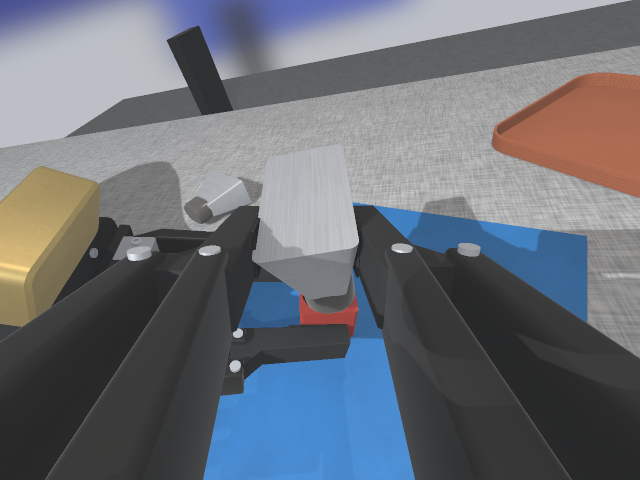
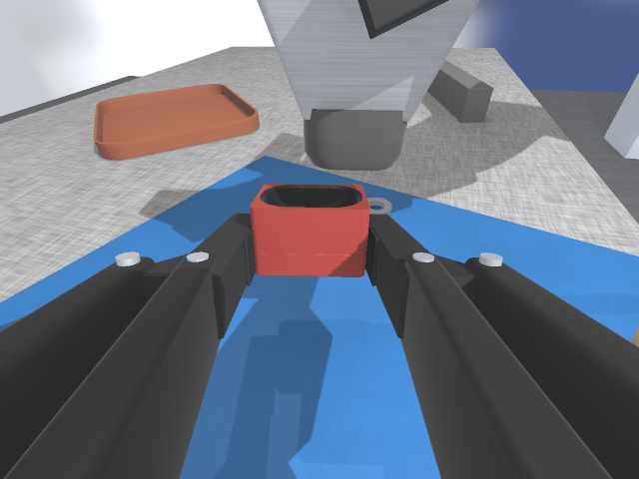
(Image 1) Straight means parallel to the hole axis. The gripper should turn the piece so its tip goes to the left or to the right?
So the tip goes to the left.

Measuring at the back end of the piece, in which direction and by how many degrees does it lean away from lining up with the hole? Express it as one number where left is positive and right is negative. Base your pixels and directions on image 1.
+12°

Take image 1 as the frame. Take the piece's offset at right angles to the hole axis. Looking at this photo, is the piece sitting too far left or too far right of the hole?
It's sitting too far right.

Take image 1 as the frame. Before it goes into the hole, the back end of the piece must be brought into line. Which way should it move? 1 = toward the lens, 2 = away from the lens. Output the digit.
2

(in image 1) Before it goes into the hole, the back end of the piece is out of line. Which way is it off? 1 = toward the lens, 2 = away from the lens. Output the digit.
1

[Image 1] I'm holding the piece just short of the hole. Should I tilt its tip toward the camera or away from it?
Toward the camera.

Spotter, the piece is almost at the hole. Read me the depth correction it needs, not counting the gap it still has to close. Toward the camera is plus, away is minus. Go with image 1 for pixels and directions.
-12.9 mm
